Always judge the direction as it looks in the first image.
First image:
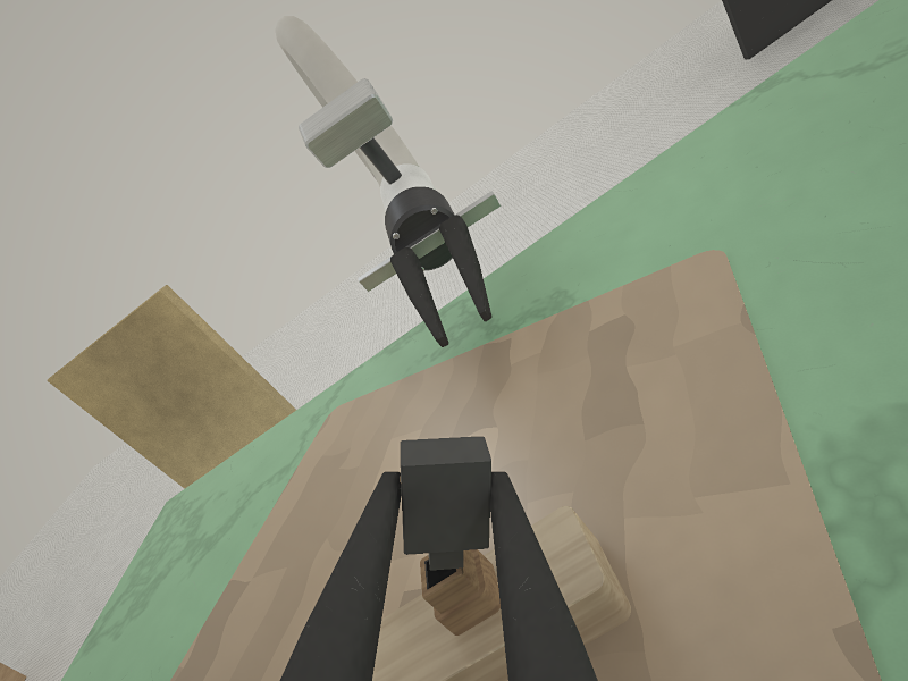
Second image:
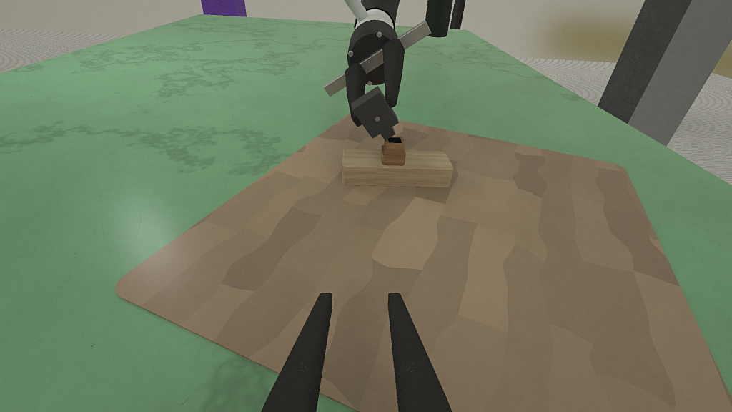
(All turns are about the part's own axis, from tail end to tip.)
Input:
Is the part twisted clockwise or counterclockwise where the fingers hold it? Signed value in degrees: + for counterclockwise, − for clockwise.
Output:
6
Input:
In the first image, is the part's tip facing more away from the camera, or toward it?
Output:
Away
